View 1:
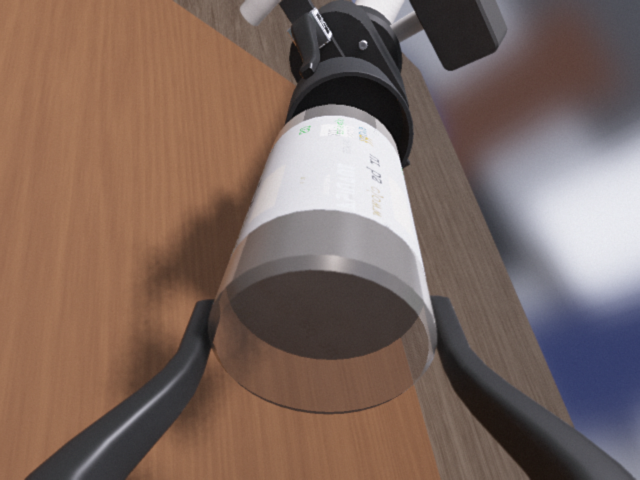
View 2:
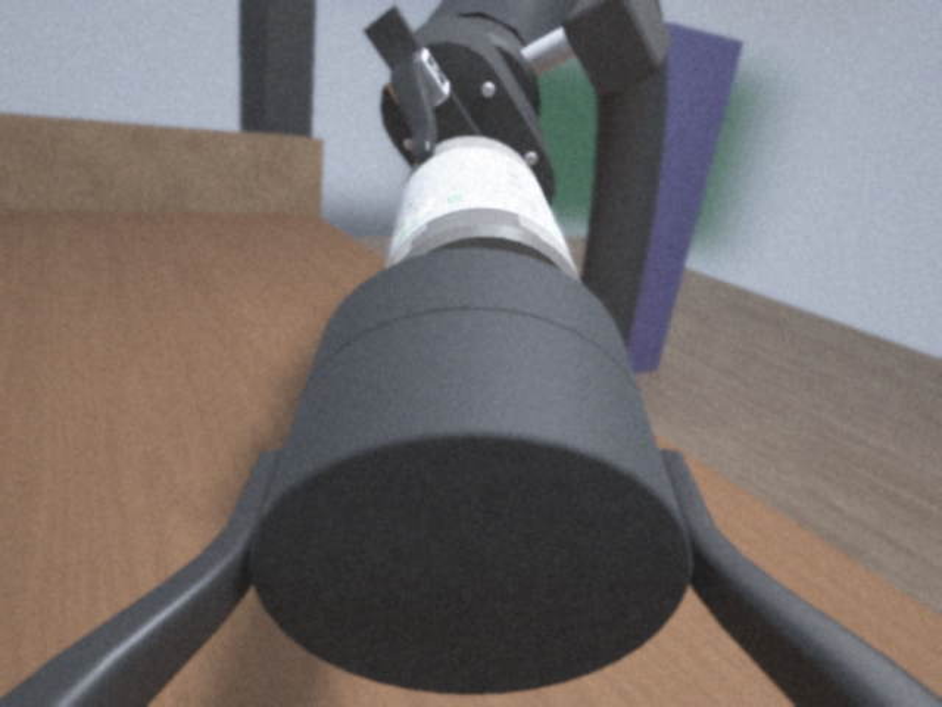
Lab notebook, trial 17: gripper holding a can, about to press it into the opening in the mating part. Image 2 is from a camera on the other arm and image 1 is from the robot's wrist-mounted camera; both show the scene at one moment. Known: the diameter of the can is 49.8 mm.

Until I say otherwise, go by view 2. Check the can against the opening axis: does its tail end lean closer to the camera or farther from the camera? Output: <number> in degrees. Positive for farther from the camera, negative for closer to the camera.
+6

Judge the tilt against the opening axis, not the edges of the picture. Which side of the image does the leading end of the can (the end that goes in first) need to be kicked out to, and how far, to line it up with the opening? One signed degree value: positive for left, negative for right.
2°

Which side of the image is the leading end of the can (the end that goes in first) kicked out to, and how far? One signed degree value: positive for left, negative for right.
-2°
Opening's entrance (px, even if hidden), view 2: [470, 386]
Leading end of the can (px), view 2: [482, 330]
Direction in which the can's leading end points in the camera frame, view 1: [0.06, -0.58, 0.82]
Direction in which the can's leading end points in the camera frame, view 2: [0.03, 0.51, -0.86]
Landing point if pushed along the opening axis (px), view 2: [485, 414]

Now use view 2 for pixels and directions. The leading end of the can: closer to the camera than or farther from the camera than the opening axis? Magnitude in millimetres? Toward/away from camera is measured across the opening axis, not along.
7 mm farther

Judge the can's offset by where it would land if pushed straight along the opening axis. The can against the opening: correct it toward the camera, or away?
toward the camera
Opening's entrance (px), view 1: [348, 139]
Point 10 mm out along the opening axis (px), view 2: [470, 354]
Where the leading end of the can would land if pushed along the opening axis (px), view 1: [332, 143]
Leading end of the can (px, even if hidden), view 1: [334, 166]
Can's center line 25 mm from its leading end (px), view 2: [478, 285]
